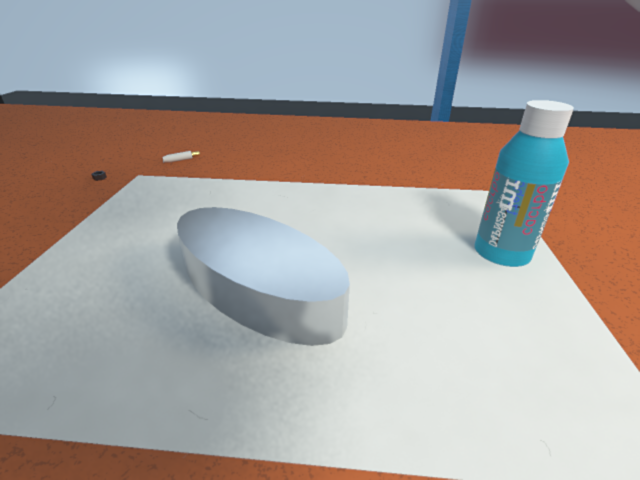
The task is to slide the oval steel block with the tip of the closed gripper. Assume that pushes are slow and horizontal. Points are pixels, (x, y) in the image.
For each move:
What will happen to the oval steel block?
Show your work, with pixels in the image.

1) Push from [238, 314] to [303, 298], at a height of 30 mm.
Center of mass: [256, 267]
Looking along the push, its line passes 55 mm right of the center of mass.
Pushing on the right turns it counterclockwise.
Answer: It slides, and turns counterclockwise by about 20° (seen from above).
